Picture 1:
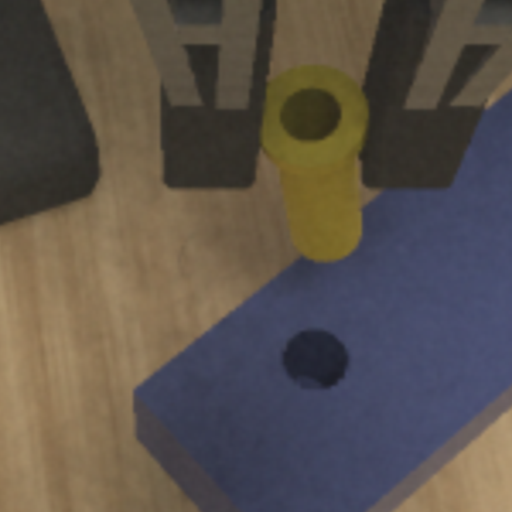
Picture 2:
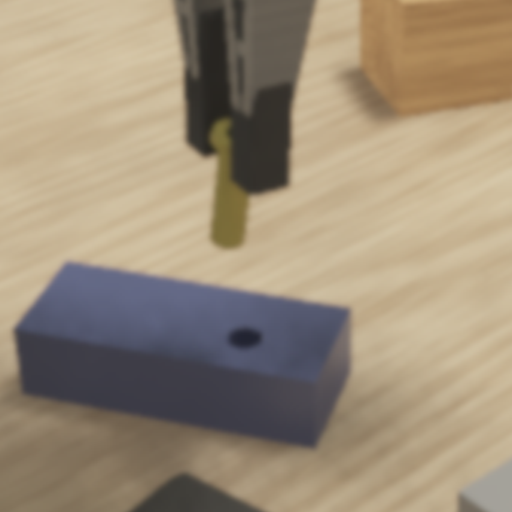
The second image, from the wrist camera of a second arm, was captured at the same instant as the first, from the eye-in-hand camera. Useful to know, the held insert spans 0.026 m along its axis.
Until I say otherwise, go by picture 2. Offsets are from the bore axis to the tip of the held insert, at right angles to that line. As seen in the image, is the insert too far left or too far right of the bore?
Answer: Too far left
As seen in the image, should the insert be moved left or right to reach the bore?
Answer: Right
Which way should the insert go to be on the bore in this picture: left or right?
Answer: right
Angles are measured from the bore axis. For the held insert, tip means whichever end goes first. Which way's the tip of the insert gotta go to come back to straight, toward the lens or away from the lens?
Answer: Toward
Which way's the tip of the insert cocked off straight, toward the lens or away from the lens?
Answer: Away
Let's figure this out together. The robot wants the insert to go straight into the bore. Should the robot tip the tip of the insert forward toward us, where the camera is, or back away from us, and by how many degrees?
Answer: Forward toward us, 6 degrees.
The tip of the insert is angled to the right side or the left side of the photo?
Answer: It is angled to the left side.
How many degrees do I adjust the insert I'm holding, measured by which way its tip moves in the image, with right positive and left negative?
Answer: 7°
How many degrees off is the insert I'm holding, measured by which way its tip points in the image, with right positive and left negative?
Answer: -7°
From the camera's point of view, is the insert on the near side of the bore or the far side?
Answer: The near side.
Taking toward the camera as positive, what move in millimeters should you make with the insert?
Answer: -3.0 mm
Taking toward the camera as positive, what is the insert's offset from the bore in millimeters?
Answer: 3.0 mm
